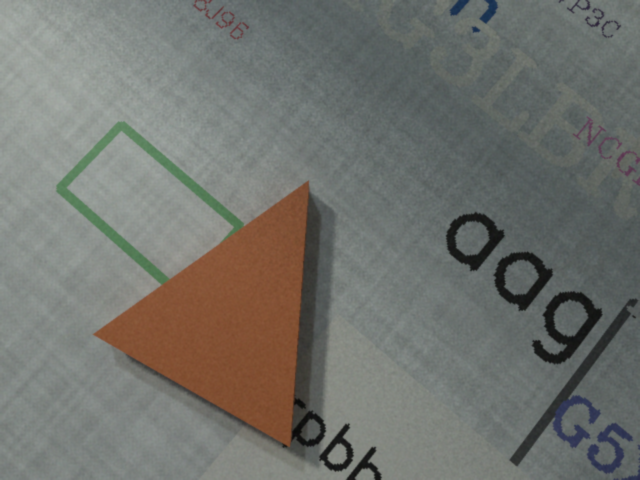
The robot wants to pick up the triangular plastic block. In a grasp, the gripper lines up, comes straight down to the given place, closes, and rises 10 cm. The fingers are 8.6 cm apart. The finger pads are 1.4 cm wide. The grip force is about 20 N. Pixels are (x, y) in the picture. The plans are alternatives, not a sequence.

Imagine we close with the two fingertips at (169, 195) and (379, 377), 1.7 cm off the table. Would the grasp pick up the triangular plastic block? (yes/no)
no

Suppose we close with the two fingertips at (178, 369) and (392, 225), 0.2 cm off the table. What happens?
A finger hits the triangular plastic block on the way in.

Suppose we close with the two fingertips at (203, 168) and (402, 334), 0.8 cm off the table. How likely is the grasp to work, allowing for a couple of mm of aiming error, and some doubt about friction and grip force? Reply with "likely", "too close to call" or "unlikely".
too close to call
